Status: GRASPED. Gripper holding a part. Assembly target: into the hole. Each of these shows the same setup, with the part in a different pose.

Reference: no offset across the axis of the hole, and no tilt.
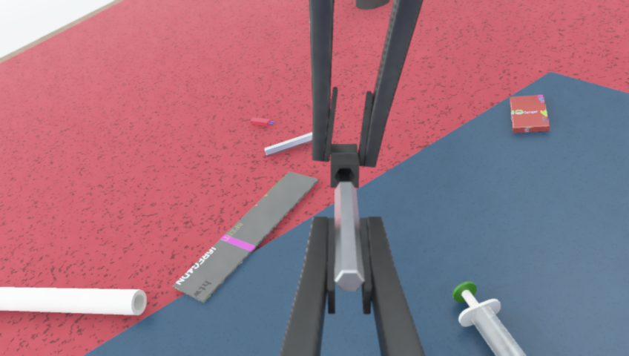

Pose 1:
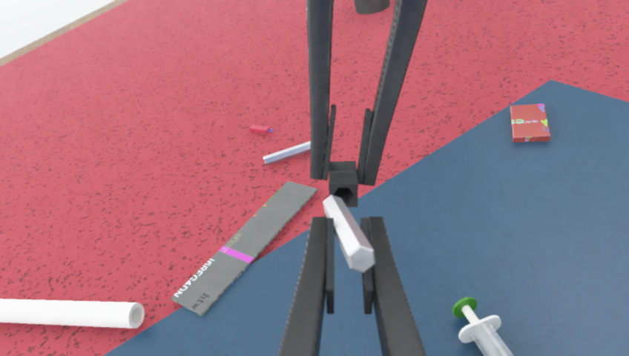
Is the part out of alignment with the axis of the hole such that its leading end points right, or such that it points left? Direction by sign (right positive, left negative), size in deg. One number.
-9

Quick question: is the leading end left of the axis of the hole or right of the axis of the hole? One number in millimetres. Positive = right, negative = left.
-4.2

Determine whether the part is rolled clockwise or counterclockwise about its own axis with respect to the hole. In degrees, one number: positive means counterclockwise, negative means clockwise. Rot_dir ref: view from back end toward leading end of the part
-23

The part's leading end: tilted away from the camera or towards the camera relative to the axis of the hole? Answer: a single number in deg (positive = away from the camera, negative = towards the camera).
13
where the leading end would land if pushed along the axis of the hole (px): (332, 195)

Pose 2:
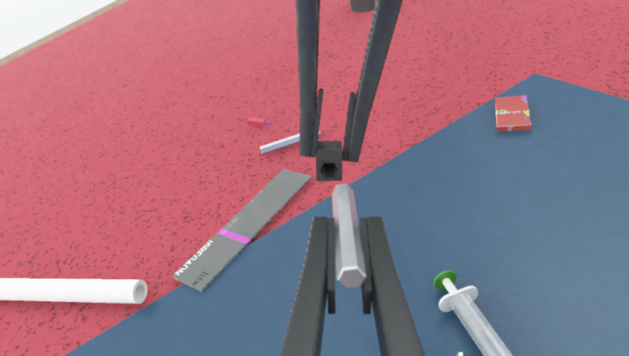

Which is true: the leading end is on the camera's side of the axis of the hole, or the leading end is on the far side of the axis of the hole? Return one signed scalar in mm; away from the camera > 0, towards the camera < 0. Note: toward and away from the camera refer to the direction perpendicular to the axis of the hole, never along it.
-4.3

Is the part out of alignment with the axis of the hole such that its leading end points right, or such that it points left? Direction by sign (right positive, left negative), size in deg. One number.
-2

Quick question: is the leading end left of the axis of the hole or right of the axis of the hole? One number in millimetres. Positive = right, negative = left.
5.4

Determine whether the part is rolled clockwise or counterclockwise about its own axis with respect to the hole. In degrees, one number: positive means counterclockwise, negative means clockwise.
7

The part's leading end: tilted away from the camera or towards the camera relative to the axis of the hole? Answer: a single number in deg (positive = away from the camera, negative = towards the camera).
2
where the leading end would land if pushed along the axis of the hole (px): (341, 161)

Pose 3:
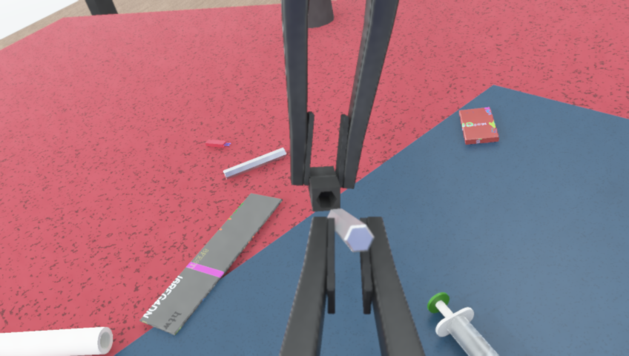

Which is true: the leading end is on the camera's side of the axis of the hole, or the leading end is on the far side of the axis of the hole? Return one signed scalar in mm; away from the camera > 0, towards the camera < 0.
2.7

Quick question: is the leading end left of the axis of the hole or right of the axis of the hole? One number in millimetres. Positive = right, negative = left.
2.1

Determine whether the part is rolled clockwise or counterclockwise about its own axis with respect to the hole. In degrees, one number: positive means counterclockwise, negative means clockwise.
1

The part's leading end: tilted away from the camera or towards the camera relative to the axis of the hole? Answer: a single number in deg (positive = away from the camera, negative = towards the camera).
22
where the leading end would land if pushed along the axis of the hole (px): (333, 204)
